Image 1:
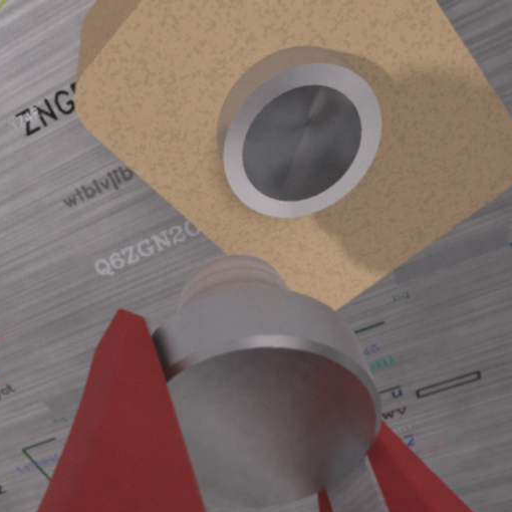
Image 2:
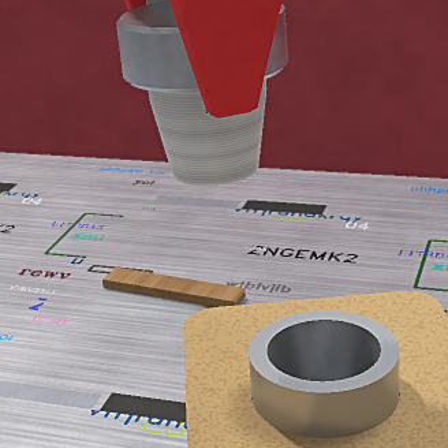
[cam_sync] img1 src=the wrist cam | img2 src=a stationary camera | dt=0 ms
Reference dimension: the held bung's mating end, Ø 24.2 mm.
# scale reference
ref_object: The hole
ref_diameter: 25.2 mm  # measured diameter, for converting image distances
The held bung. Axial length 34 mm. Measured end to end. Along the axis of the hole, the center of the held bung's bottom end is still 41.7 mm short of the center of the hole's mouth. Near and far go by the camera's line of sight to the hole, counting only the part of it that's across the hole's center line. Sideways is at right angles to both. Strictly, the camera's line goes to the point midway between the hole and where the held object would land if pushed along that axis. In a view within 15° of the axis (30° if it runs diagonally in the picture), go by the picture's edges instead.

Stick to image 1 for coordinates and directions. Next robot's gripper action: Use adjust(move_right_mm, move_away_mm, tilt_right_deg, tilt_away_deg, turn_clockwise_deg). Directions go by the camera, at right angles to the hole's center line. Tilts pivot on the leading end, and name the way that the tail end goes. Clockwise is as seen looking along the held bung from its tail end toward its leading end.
adjust(22.0, 0.2, 2, 3, 0)
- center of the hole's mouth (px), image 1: (301, 146)
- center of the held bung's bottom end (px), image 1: (231, 299)
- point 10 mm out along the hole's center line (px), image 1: (312, 166)
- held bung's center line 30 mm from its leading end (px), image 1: (251, 416)
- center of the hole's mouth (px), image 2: (323, 349)
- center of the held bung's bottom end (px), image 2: (215, 170)
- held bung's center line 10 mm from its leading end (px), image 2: (211, 124)
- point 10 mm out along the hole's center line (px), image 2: (322, 309)
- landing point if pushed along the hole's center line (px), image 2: (228, 338)
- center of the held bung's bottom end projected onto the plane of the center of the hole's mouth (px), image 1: (205, 191)
